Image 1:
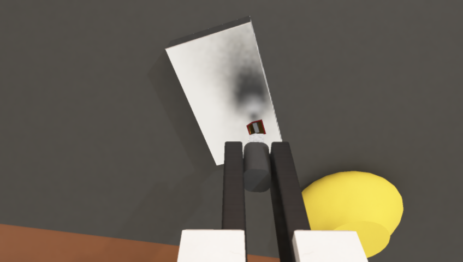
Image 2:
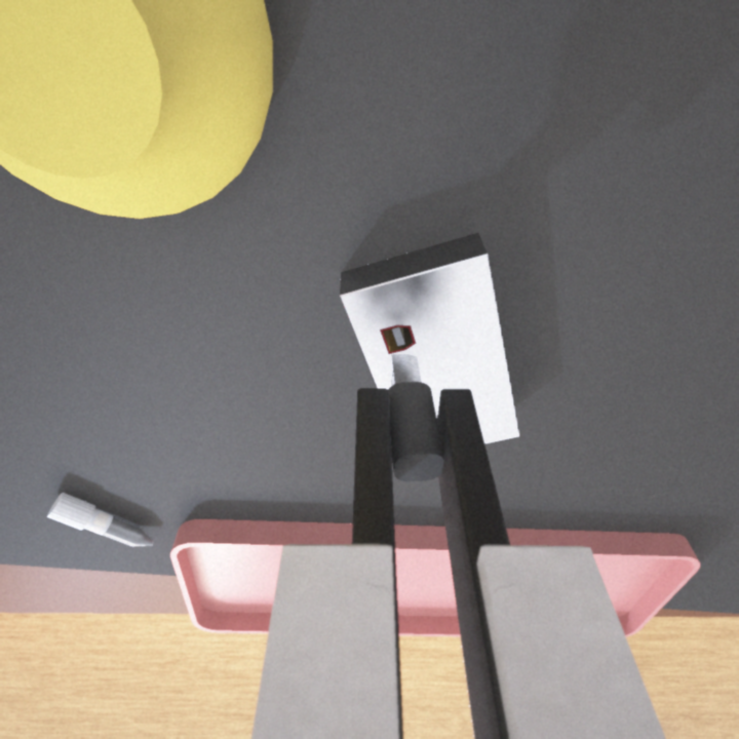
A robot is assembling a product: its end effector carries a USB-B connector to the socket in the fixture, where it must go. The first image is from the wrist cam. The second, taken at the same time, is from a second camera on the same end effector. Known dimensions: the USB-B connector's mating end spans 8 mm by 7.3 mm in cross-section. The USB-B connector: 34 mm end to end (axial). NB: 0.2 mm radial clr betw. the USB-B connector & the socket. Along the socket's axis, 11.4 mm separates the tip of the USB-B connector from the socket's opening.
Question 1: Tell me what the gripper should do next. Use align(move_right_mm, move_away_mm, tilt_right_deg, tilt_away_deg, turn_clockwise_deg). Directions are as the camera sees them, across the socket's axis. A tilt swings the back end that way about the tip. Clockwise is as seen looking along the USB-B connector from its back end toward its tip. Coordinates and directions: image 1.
align(0.6, 0.4, 2, 7, -18)
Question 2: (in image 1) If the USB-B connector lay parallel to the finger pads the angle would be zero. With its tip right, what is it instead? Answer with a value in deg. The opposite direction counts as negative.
3.6
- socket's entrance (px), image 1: [255, 128]
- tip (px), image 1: [255, 140]
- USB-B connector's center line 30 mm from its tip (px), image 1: [256, 174]
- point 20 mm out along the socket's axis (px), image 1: [257, 151]
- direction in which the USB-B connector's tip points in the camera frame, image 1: [0.07, -0.45, 0.89]
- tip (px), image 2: [403, 363]
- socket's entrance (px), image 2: [398, 338]
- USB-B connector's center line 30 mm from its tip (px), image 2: [416, 453]
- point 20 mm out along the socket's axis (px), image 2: [403, 382]
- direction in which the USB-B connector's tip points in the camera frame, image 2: [-0.06, -0.72, 0.69]
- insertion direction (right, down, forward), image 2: [-0.02, -0.64, 0.77]
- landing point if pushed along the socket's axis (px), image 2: [400, 339]
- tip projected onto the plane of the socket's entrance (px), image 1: [254, 128]
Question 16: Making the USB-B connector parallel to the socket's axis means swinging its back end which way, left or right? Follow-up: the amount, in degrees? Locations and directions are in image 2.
left, 1.6°
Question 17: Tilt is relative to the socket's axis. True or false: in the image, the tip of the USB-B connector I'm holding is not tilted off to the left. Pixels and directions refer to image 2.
False
